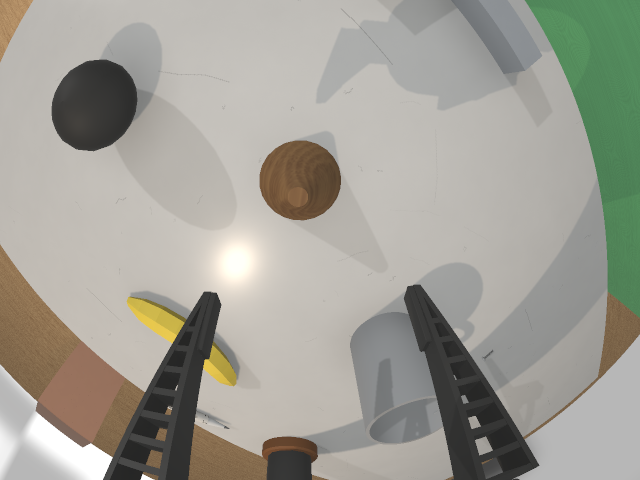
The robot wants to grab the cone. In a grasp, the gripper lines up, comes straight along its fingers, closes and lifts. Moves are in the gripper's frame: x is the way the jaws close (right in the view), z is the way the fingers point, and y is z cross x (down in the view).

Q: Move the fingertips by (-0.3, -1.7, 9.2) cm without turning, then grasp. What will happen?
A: The fingers miss it, and close on air.

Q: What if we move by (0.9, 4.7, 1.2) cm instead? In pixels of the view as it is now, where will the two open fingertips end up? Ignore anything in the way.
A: (262, 337) and (396, 331)

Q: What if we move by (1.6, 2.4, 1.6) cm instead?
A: (269, 305) and (415, 297)

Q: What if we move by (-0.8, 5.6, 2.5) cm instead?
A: (239, 327) and (361, 323)

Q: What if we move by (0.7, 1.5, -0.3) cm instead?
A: (242, 326) and (413, 318)

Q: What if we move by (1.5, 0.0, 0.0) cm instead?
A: (255, 298) and (437, 289)

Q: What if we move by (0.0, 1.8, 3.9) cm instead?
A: (242, 264) and (379, 259)

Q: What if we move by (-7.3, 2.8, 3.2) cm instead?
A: (133, 284) and (244, 286)

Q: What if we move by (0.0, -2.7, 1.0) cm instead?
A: (207, 226) and (412, 220)
